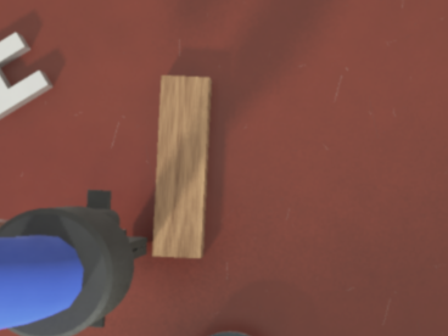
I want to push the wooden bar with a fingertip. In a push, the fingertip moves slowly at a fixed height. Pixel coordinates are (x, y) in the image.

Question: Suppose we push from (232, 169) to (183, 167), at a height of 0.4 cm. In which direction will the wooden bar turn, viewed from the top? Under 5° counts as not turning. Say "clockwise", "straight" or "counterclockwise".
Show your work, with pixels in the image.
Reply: In the image, it goes mostly left.
The center of mass is at (182, 166).
The push's line passes through the center of mass.
Pushing left, through the center of mass, slides it with almost no turn.
Answer: straight
